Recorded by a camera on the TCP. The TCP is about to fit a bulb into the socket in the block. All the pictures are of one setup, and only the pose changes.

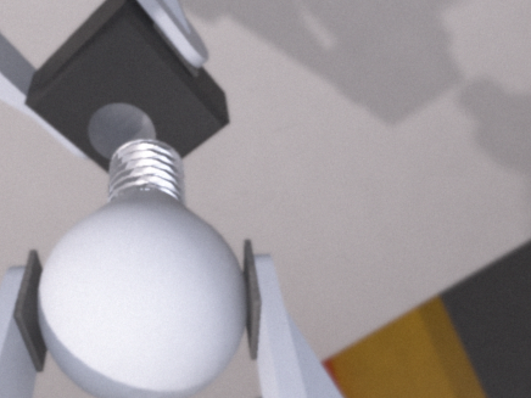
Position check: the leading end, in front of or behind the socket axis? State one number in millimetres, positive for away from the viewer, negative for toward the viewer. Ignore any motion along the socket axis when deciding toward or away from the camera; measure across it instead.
-10.8

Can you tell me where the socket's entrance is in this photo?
(121, 134)

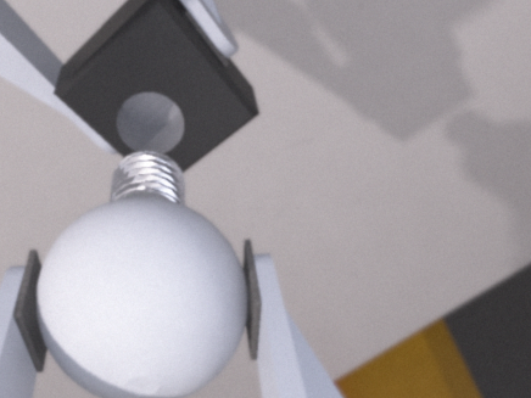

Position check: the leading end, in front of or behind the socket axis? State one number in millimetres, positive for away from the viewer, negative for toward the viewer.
-1.8

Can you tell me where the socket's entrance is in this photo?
(150, 125)

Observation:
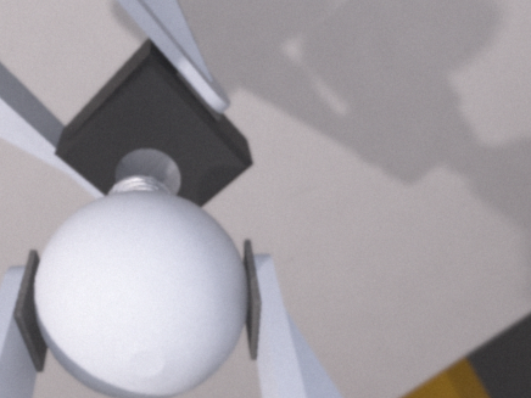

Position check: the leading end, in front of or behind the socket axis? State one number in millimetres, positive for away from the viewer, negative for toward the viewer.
-5.6

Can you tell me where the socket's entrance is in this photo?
(148, 179)

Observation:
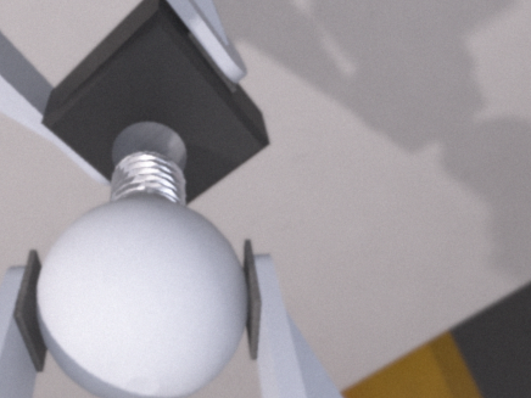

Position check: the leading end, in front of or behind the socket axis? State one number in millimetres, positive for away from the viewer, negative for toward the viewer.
0.0

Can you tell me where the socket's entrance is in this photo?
(149, 156)

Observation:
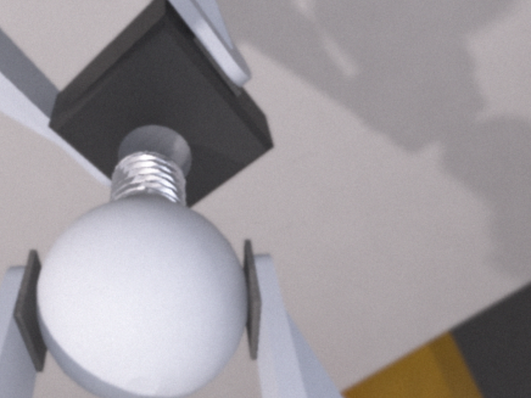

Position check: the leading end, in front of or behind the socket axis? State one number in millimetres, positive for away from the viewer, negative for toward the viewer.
-1.1

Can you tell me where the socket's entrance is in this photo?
(154, 159)

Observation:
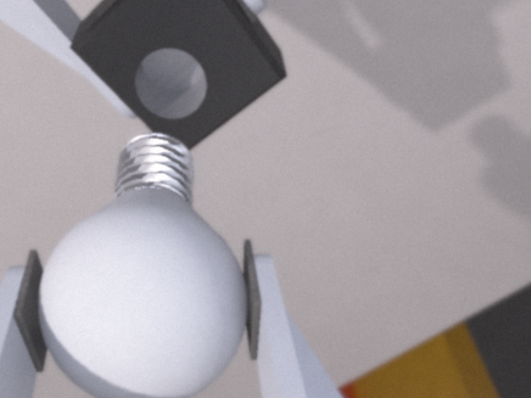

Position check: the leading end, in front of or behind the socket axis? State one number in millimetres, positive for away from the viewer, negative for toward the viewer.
4.1

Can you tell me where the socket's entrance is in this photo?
(171, 85)

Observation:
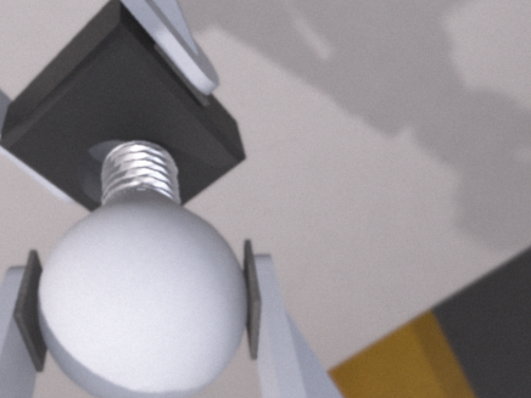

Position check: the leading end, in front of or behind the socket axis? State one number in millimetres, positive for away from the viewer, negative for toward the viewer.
-2.1

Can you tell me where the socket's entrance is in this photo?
(118, 176)

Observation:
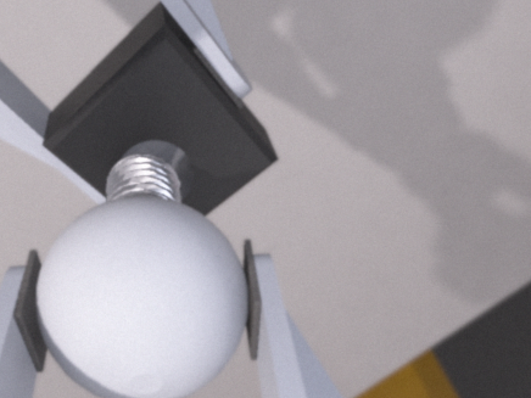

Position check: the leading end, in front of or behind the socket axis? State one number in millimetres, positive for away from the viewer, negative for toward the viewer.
0.2

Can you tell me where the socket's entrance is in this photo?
(155, 176)
